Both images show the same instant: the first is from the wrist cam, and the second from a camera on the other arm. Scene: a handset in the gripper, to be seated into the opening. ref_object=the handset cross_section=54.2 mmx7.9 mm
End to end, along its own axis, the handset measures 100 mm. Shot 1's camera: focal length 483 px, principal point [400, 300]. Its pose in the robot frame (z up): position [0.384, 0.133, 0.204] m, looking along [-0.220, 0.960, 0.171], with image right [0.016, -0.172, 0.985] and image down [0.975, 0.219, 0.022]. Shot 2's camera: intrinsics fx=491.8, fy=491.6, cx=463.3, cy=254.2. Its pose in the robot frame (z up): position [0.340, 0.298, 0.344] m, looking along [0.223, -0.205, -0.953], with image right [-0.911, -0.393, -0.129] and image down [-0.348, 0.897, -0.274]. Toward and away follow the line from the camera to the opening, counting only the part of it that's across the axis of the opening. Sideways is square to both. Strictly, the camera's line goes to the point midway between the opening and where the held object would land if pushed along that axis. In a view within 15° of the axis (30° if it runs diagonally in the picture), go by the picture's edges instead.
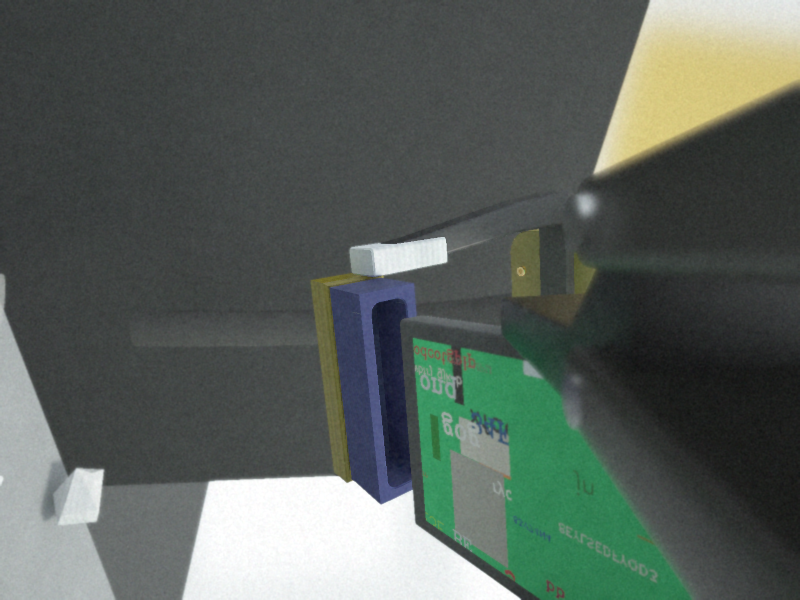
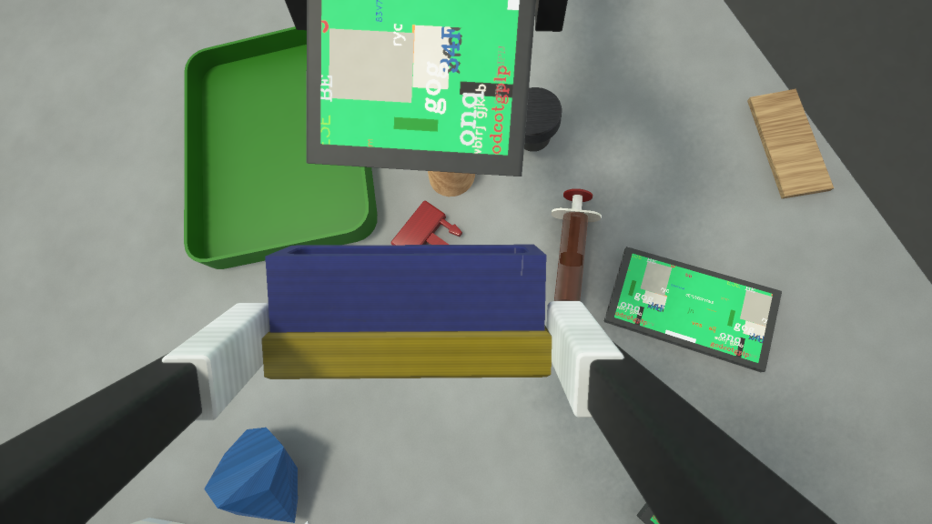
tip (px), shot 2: [415, 169]
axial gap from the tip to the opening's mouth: 19.8 mm
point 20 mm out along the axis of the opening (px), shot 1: [439, 417]
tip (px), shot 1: [419, 421]
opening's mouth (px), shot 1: [397, 395]
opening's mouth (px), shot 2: [410, 249]
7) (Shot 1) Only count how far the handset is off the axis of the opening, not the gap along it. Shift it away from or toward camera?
Away
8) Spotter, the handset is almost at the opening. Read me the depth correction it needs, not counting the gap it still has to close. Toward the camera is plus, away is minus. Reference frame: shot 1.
-5.5 mm
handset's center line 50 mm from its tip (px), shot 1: [598, 498]
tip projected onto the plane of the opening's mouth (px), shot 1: [379, 398]
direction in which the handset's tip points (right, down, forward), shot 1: [-0.58, -0.06, 0.81]
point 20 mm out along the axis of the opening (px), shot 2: [408, 168]
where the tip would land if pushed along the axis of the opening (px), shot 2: [416, 246]
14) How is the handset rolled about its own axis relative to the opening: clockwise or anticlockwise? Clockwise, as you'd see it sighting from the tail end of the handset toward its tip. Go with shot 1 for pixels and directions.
clockwise
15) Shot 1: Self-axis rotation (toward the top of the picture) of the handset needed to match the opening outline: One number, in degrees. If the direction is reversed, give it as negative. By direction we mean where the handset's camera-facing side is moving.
-3
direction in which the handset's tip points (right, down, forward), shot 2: [-0.06, 0.98, 0.18]
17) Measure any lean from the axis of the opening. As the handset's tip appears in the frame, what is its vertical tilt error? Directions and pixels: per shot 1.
Tip tilted down
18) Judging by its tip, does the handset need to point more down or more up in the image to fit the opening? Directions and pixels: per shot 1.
up
